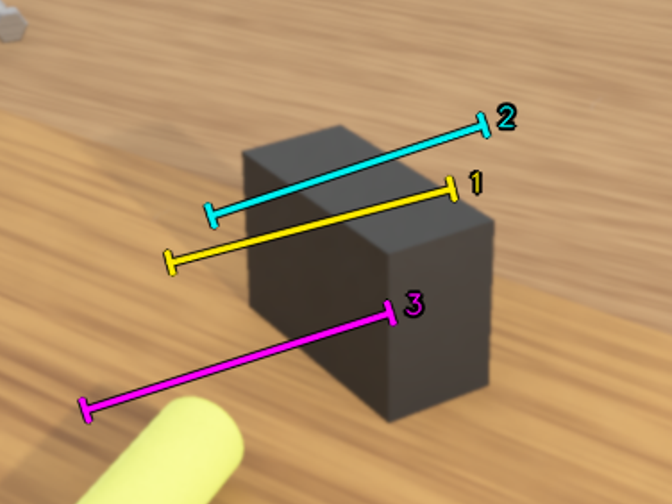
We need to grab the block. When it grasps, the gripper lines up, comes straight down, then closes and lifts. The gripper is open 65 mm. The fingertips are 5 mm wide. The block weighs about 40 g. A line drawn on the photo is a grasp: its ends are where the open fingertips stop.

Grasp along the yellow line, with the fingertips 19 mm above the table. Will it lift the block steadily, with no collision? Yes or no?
Yes
